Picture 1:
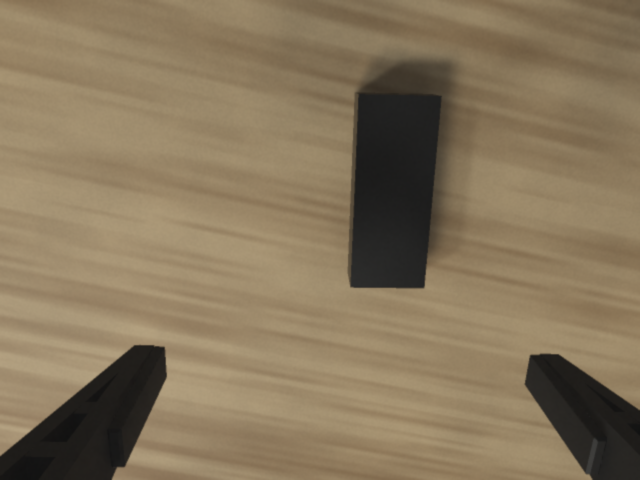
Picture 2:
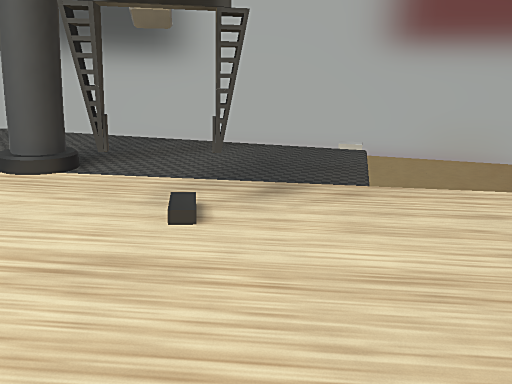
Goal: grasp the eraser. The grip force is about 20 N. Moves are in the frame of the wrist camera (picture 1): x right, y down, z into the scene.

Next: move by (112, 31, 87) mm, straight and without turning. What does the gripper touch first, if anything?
The table
